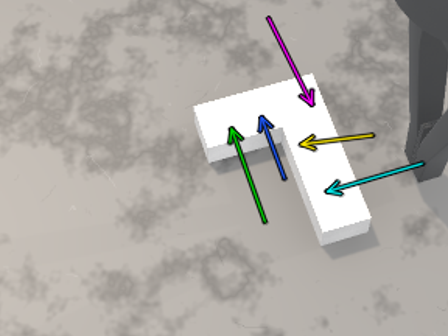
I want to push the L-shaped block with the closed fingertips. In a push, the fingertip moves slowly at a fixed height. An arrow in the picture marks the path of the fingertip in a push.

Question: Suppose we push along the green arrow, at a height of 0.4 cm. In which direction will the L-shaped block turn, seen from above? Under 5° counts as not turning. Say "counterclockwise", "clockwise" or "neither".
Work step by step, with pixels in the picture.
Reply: The push goes from [265, 222] to [231, 129].
In the picture, it goes mostly up.
The center of mass is at [291, 147].
The push's line passes left of the center of mass.
Pushing up, left of the center of mass, turns it clockwise.
Answer: clockwise
